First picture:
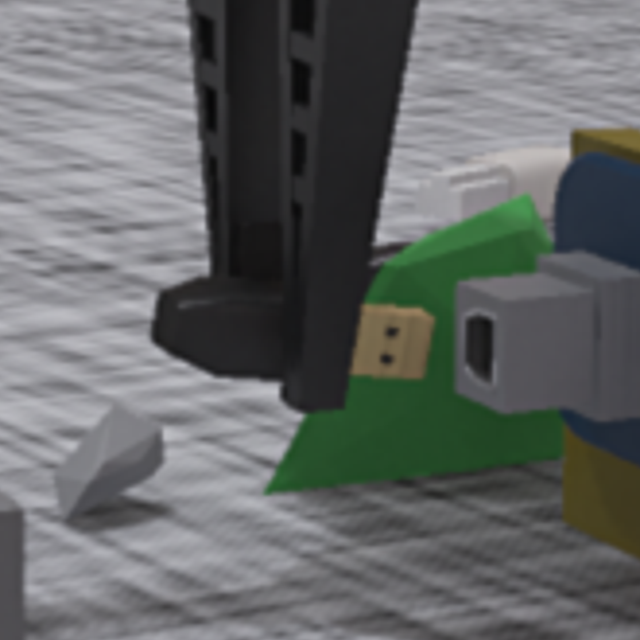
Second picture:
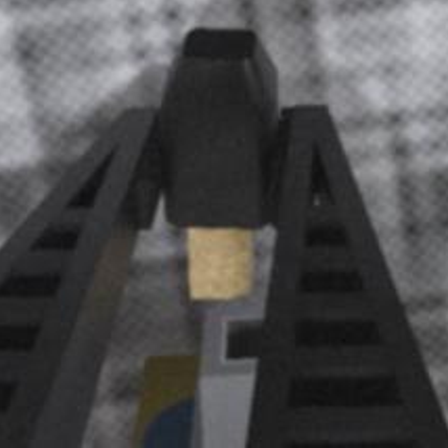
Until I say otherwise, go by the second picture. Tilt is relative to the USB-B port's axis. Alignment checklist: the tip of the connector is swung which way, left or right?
left
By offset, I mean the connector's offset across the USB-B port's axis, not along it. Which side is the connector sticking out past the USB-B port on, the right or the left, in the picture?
left
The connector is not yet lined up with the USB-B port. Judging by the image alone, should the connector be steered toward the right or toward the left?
Toward the right
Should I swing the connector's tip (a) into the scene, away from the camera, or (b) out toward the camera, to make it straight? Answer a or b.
b
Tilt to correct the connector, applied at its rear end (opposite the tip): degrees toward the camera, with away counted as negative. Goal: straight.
-9°
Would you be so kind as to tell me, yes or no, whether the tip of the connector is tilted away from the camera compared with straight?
Yes
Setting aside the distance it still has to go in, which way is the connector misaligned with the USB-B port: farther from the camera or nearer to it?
Nearer
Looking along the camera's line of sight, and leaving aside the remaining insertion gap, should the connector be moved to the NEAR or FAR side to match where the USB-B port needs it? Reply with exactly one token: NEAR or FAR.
FAR
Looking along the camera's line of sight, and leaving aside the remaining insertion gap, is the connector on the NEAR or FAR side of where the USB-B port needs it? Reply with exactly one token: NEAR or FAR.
NEAR
